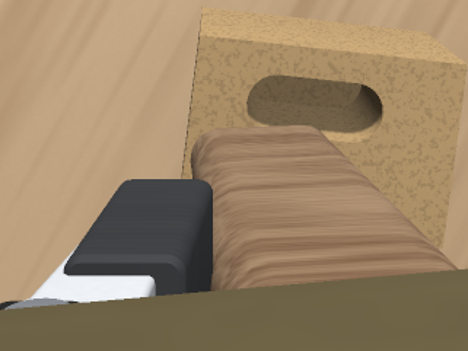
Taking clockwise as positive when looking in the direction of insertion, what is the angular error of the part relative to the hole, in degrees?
-7°
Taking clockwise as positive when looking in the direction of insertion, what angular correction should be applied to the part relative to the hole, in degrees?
7°
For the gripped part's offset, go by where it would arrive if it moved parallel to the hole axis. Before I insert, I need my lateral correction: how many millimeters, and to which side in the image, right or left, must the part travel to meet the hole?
12 mm, right
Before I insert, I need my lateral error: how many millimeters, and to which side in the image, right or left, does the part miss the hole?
12 mm, left
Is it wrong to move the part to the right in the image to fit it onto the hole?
No
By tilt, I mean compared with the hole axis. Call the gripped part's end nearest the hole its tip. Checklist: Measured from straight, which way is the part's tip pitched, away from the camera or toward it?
The tip is pitched 5° away from the camera.
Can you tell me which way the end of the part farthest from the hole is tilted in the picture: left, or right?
Right
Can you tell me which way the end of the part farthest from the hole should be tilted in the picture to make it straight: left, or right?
Left
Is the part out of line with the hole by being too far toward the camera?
No
